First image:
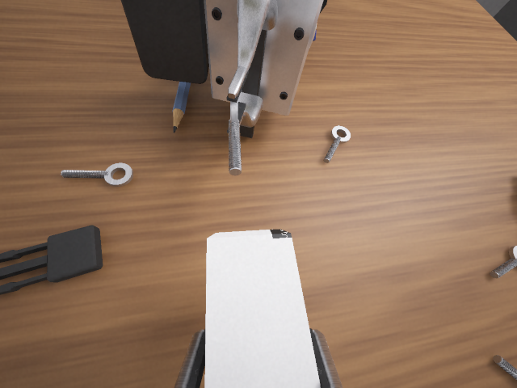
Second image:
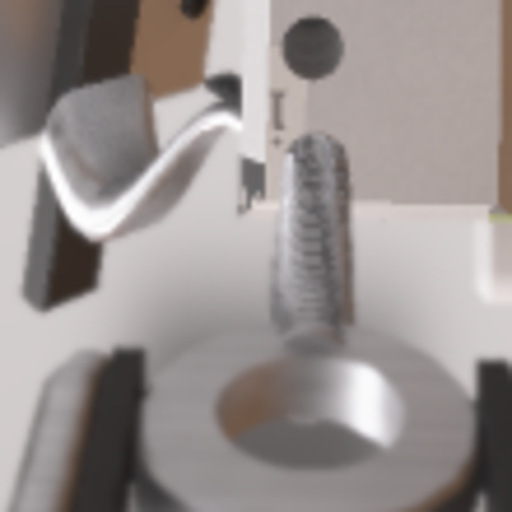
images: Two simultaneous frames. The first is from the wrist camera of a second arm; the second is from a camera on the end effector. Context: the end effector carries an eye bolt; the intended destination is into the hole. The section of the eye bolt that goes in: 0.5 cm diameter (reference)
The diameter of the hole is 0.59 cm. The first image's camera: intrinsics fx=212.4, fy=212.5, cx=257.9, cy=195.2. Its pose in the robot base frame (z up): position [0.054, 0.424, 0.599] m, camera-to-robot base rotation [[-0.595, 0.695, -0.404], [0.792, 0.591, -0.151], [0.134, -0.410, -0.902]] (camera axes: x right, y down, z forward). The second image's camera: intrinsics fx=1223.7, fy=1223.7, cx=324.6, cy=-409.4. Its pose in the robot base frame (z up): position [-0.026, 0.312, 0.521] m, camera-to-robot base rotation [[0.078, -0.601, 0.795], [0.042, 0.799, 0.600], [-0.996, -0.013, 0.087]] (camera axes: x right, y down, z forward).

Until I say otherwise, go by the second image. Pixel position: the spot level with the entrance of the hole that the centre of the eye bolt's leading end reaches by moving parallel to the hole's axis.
(311, 64)
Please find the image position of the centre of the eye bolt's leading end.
(316, 164)
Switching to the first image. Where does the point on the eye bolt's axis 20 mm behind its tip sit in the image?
(234, 133)
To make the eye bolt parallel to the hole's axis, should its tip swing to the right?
Yes
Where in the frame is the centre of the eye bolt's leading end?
(235, 172)
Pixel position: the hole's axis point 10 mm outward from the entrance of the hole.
(233, 208)
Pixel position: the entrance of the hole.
(234, 236)
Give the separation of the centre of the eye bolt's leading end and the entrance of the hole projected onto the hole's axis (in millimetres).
25.3
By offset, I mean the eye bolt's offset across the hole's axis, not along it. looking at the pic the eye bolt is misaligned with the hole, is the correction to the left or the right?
to the left
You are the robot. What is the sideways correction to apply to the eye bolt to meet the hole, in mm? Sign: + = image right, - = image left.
-1.5 mm
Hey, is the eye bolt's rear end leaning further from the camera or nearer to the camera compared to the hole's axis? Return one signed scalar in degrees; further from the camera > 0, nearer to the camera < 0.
-1
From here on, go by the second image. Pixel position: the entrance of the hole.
(312, 48)
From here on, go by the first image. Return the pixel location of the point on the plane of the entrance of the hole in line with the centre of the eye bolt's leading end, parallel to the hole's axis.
(239, 235)
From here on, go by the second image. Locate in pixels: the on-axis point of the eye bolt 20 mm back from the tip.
(312, 306)
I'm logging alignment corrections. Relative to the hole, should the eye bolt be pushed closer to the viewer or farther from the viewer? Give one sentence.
It should be pushed closer to the viewer.
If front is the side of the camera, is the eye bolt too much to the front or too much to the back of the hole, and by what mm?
Too much to the back, 1.4 mm.
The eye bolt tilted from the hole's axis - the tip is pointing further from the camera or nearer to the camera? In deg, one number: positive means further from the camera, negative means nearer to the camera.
-2
